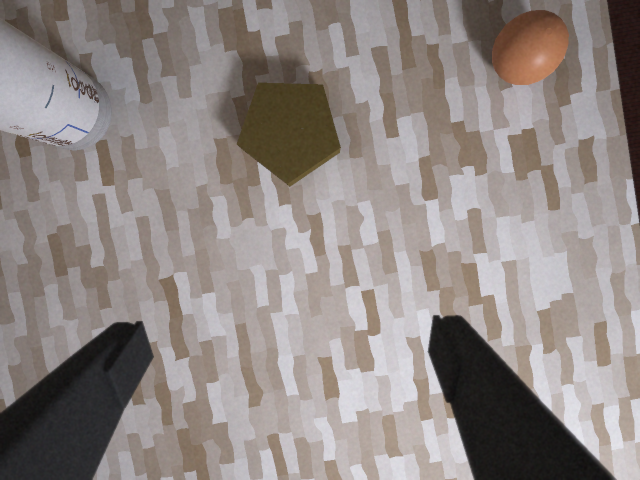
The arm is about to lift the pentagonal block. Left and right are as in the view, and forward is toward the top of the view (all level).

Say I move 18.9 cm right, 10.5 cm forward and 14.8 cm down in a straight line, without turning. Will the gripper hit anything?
No.
